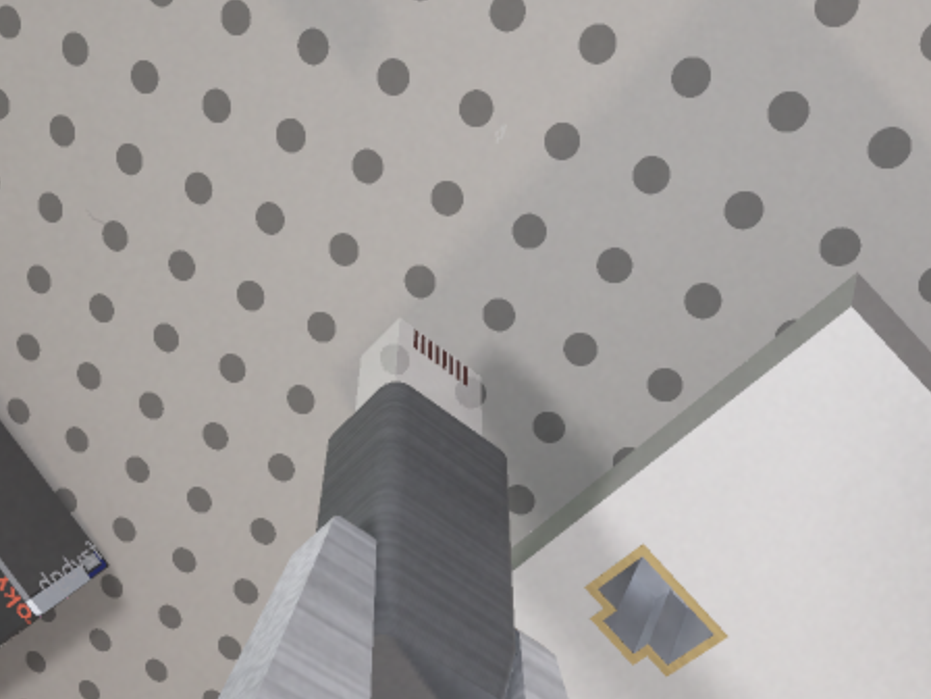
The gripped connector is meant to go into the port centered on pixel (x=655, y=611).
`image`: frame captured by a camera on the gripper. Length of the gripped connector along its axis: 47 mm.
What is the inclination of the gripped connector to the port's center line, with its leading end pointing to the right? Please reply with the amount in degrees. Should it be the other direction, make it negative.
-18
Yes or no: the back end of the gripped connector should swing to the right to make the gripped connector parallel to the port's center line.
No
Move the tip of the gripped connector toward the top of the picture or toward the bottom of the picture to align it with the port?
Down
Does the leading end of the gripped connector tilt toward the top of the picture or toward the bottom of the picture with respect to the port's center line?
Up
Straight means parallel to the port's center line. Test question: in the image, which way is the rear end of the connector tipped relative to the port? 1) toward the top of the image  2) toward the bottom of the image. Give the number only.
2
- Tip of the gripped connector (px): (421, 365)
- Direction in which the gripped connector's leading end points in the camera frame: [0.07, -0.66, 0.75]
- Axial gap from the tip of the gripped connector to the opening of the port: 3.7 mm
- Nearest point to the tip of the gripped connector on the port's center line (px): (649, 626)
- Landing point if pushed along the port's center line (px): (432, 356)
